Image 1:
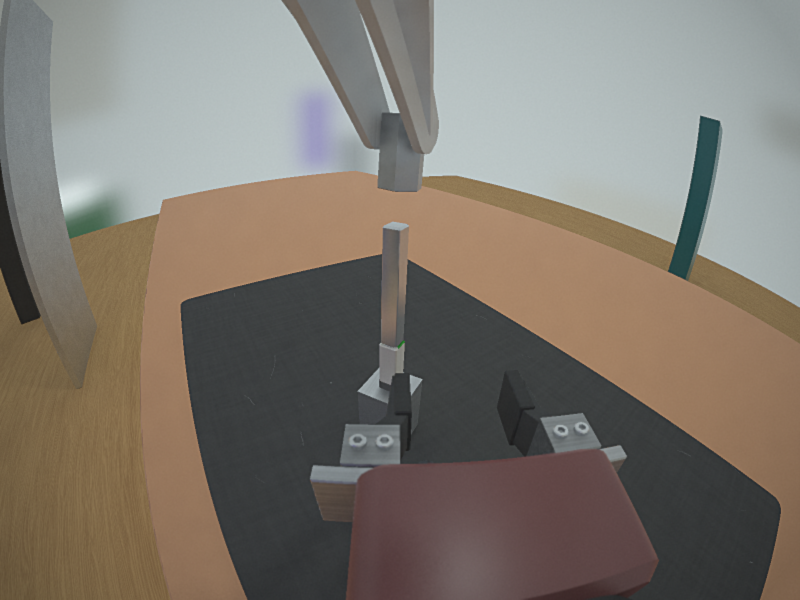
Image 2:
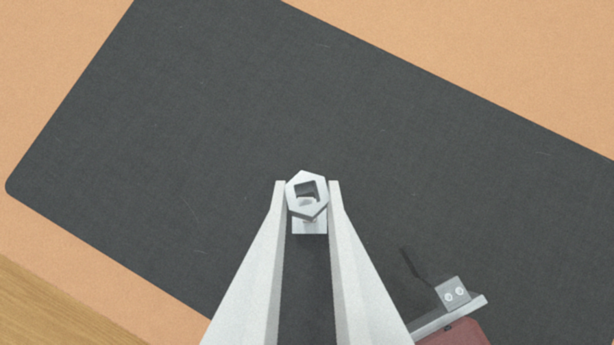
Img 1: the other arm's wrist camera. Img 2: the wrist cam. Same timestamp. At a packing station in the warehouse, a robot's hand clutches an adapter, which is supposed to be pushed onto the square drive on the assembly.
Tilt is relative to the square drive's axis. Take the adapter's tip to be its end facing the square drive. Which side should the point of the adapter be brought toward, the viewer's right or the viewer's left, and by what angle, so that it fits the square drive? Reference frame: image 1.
The viewer's right, 2°
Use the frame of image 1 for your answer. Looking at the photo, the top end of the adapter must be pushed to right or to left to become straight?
left
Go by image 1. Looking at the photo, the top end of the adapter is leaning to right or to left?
right
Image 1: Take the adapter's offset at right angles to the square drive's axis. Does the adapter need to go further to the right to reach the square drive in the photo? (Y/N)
N
